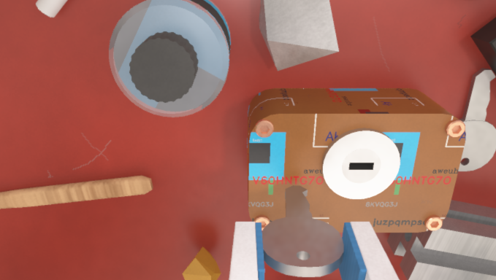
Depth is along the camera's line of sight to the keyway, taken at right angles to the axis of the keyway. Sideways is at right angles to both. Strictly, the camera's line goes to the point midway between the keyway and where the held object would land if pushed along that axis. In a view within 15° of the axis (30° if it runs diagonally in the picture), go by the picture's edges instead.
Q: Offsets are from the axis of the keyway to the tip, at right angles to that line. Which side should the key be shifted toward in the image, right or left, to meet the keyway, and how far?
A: Right, 26 mm
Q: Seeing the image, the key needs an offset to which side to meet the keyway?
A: The right
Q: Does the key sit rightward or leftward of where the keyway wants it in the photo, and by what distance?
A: Leftward, 26 mm
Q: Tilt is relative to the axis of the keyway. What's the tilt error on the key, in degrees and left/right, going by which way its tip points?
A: 4.1° right
